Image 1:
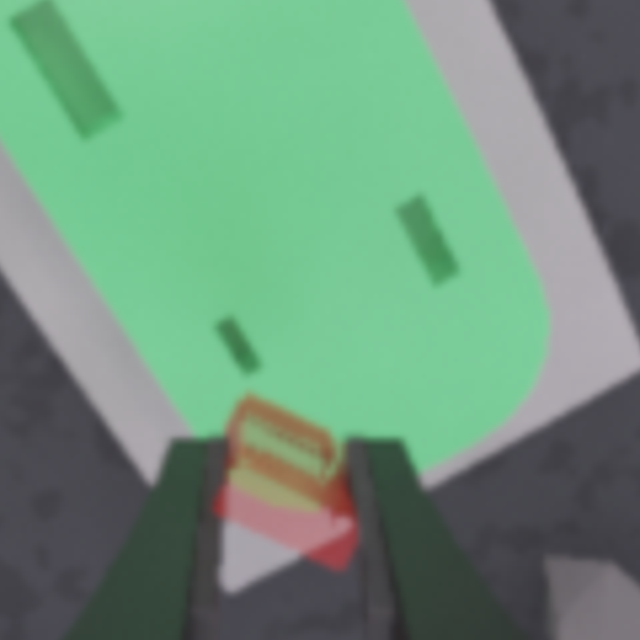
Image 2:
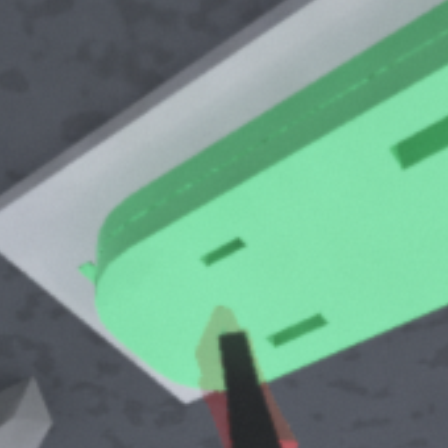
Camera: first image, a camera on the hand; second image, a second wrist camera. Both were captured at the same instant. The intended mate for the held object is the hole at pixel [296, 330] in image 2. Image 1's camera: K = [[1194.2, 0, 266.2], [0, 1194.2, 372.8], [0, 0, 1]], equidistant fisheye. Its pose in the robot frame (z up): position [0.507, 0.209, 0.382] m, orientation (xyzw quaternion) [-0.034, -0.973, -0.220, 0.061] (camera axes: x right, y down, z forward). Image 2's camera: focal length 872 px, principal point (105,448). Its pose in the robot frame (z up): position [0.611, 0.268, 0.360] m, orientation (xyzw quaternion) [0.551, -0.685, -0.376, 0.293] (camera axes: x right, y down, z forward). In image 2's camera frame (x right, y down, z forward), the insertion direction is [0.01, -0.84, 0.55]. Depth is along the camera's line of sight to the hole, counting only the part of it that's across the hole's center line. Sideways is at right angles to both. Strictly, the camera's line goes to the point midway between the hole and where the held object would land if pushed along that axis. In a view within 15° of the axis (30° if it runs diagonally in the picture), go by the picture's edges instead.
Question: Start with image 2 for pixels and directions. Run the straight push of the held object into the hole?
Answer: Not yet. Tilt the held object's tail end 12° left and 7° away from the camera, pivoting on its tip. Roll it 34° clockwise, as seen from its tail end. Move the held object 16.0 mm right and 21.7 mm away from the camera. Then guide it straight in.
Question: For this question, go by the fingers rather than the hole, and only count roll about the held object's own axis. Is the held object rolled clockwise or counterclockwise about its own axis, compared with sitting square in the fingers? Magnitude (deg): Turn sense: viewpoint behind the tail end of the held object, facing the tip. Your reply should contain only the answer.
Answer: Clockwise, 26°
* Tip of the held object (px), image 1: (283,419)
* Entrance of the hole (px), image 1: (428,241)
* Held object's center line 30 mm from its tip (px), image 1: (287,503)
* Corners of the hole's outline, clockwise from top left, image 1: (393,208), (421,193), (462,272), (434,287)
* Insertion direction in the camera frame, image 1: [-0.13, -0.42, 0.90]
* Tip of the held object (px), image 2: (211,329)
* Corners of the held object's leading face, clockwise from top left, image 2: (215,305), (229,307), (208,353), (194,351)
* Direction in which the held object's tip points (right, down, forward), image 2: [-0.17, -0.72, 0.67]
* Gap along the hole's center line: 15.4 mm
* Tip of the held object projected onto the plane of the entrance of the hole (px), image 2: (207,268)
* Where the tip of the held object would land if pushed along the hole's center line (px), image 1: (266,366)
